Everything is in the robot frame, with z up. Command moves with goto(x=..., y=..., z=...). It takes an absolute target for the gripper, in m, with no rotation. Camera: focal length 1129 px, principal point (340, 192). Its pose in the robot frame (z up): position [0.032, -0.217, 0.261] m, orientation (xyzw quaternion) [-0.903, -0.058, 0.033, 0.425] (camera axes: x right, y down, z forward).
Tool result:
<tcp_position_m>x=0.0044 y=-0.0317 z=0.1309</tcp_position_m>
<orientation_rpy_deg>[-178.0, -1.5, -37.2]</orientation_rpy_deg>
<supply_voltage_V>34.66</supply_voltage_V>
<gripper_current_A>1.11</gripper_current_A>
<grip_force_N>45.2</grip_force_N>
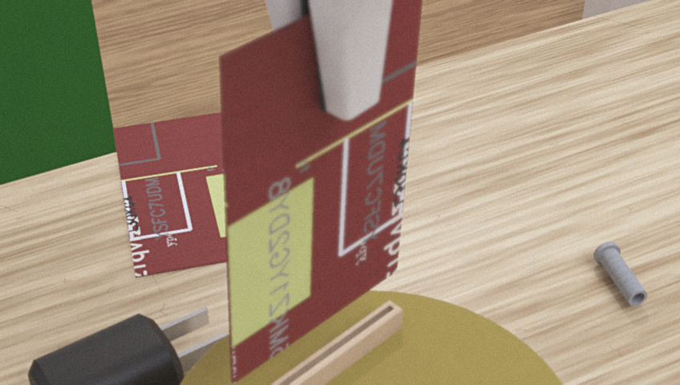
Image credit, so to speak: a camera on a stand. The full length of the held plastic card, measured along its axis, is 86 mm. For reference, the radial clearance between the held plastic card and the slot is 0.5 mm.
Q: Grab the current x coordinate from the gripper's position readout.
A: 0.0044 m
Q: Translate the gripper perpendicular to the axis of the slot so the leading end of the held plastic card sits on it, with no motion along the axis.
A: goto(x=0.0027, y=-0.0302, z=0.1309)
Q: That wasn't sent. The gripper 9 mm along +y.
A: goto(x=0.0044, y=-0.0227, z=0.1309)
